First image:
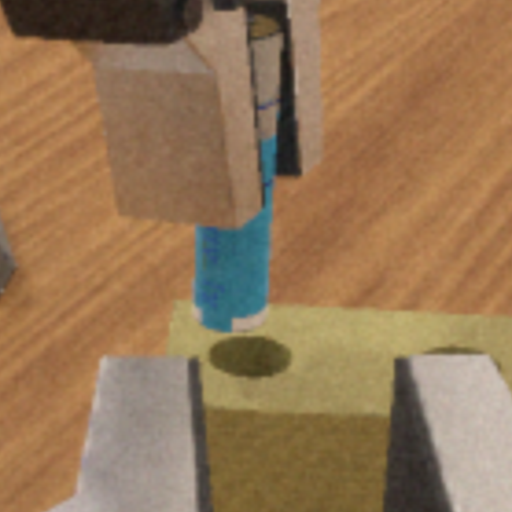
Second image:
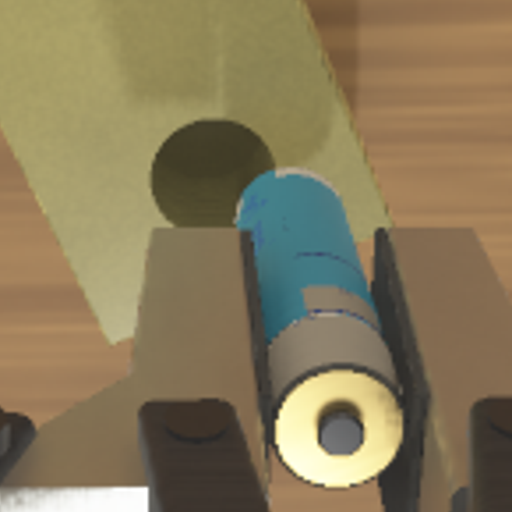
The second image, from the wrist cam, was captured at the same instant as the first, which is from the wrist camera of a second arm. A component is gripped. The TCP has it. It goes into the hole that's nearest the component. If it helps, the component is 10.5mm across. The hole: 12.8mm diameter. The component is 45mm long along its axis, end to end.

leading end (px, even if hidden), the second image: [289, 216]
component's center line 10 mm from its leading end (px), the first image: [232, 255]
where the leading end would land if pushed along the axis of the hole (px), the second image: [281, 182]
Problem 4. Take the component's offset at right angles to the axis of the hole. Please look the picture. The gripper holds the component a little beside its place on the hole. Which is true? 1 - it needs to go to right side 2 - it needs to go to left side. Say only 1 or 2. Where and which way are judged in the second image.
2
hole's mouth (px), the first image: [250, 356]
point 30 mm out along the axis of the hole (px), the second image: [229, 297]
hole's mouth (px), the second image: [213, 179]
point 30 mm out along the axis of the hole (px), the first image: [259, 171]
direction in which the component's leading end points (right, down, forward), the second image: [-0.05, -0.34, 0.94]
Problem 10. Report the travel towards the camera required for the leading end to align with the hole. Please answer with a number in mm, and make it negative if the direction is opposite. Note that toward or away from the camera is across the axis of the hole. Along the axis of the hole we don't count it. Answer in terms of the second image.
+1.7
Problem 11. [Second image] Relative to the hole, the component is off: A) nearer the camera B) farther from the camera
B
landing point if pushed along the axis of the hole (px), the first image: [227, 375]
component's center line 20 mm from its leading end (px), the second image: [309, 299]
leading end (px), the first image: [229, 317]
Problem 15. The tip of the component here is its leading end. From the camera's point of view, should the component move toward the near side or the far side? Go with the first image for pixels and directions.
Toward the far side.
